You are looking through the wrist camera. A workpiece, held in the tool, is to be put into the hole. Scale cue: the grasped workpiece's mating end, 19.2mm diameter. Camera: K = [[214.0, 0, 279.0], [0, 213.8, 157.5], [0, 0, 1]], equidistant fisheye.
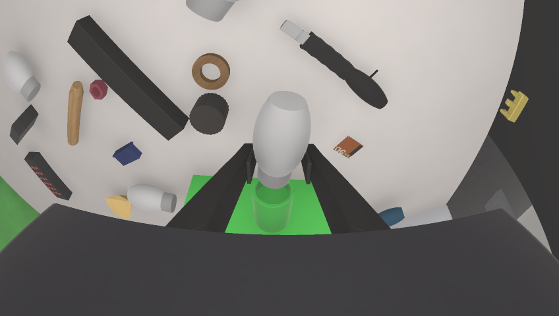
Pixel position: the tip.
(273, 176)

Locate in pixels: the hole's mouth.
(273, 188)

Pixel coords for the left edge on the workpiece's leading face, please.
(258, 174)

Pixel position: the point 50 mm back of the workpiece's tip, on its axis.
(287, 102)

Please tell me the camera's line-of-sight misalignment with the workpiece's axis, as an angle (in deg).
39°

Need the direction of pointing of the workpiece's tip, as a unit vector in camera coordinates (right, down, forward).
[-0.14, 0.68, 0.72]

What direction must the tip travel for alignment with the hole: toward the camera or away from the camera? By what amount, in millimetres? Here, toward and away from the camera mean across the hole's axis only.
toward, 4 mm

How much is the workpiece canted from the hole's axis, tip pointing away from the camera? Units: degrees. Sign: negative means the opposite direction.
0
